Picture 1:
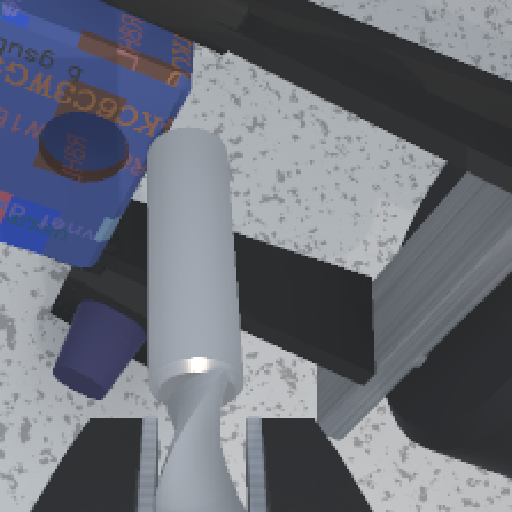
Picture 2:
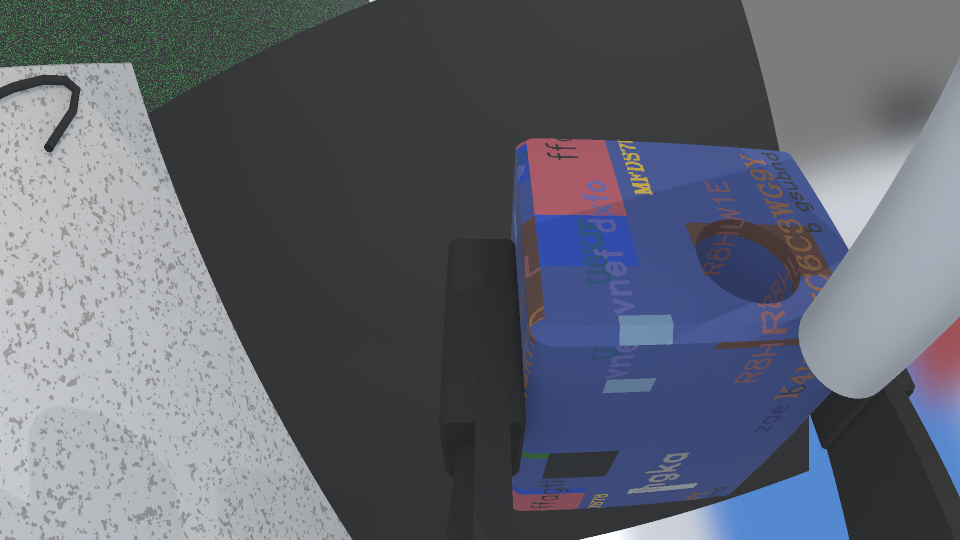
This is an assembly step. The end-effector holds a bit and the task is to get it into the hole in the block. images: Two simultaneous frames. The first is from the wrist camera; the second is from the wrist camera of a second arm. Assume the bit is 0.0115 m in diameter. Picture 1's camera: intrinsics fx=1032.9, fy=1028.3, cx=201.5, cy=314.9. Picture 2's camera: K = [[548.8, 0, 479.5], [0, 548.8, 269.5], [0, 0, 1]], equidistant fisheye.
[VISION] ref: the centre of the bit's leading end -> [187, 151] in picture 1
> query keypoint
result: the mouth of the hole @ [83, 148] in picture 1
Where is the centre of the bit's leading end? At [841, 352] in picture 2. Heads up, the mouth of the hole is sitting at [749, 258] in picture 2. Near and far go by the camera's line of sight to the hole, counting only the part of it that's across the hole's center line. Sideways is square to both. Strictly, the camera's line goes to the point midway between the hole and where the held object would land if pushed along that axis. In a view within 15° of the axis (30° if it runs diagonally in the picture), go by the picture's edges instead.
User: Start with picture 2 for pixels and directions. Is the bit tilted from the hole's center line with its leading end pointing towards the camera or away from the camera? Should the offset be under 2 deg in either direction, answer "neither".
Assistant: Away

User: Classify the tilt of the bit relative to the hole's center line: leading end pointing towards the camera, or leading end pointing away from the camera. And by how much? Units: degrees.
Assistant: Away, 5 deg

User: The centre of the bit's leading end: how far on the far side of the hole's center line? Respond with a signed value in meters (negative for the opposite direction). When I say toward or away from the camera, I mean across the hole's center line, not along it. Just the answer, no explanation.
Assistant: -0.0048

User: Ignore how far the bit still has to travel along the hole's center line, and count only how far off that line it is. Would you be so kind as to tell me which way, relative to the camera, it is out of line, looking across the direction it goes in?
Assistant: Toward the camera

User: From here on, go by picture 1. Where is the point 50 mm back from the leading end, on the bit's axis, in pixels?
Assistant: [199, 458]

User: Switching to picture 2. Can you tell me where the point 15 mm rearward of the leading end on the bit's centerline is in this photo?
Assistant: [920, 261]

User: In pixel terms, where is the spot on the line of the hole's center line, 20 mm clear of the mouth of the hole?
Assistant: [814, 105]

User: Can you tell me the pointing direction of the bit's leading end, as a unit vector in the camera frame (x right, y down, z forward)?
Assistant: [0.04, 0.60, 0.80]

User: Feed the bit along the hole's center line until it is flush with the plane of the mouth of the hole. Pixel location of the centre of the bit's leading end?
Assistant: [838, 355]

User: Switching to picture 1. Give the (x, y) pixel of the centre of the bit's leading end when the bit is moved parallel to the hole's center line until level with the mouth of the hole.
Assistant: [187, 148]
